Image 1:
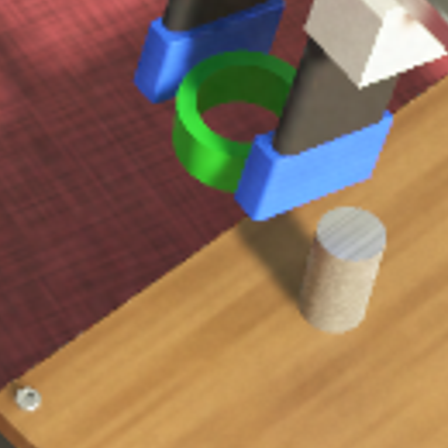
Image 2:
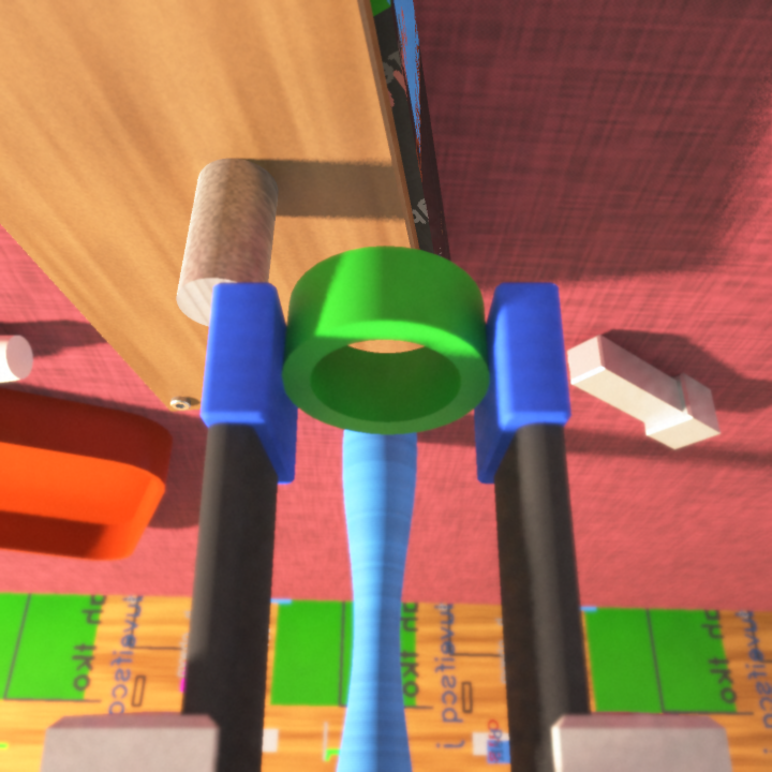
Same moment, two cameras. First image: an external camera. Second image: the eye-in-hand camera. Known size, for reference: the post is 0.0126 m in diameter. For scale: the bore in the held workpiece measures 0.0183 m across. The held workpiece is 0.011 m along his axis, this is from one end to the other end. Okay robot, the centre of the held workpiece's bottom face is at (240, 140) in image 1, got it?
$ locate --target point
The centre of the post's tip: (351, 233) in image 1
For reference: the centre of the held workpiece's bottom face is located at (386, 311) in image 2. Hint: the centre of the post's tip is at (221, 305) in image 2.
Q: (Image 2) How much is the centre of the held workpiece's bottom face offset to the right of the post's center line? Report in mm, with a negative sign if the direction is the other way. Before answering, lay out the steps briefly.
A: Leading end at (386, 311), post at (221, 305)
Gap along the axis ≈ 7.3 mm
Pushed straight on, it lands at (387, 267)
Its miss has a component of 161.9 px right
Scale that way ≈ 7.24 px/mm
Offset = 161.9 / 7.24 = 22.4 mm
=> 22.4
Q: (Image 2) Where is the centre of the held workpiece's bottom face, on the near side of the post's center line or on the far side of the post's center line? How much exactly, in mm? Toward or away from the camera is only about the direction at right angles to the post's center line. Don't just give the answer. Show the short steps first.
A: Image 2: leading end at (386, 311), post at (221, 305)
Image 1: leading end at (240, 140), post at (351, 233)
Let g be the gap along the axis, d the offset away from image 2's camera, and s the offset to the right in image 2
s ≈ 22.4 mm
In image 2 it looks -2.6 mm out along the axis: 0.82 g + 0.56 d - 0.07 s = -2.6
In image 1 it looks -24.0 mm across the axis (right is positive): 0.76 d - 0.65 s = -24.0
Solving: g = 7.2 mm, d = -12.4 mm
=> 12.4 mm to the near side
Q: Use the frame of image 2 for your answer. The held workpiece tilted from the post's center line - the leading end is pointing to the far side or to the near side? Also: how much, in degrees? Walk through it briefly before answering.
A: Leading end at (386, 311)
10 mm back along its center line: (385, 376)
If it were straight, that would be at (385, 379)
The difference has a component of 2.4 px to the near side
At about 4.22 px/mm, that's 2.4 / 4.22 = 0.6 mm
Its rear end leans asin(0.6 / 10) = 3° that way, so its leading end points to the far side
=> 3° to the far side
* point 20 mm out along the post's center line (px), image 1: (371, 166)
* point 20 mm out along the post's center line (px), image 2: (203, 429)
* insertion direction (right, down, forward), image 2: [0.01, -0.87, 0.49]
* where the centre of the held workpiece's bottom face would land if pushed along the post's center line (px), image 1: (235, 164)
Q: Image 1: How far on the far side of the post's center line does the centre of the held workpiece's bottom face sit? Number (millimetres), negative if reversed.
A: 9.6
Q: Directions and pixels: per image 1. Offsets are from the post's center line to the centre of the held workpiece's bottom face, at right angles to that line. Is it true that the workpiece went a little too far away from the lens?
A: Yes
